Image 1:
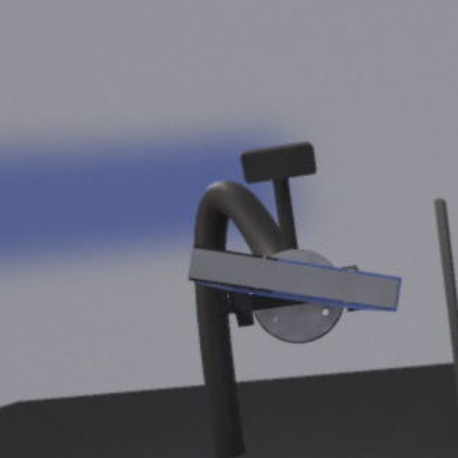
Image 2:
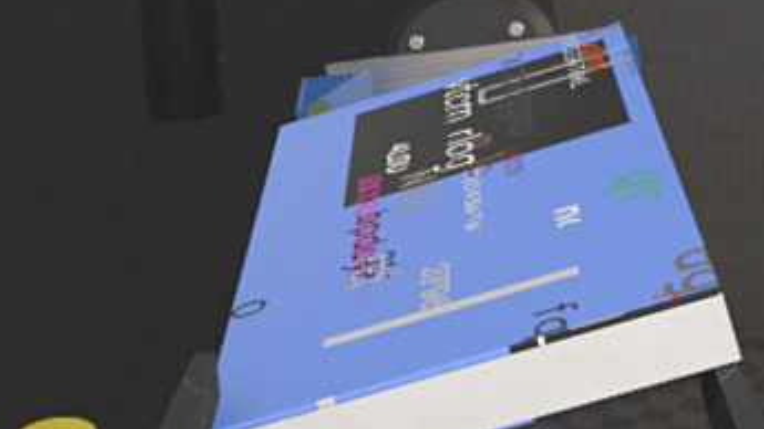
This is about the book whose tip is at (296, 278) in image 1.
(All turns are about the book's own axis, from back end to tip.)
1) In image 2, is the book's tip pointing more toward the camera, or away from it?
Away
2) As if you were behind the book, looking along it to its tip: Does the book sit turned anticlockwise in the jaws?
Yes
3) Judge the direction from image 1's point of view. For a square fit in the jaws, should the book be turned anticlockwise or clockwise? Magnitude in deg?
16° anticlockwise
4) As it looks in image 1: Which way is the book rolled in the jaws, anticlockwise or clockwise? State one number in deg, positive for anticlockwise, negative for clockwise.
-16
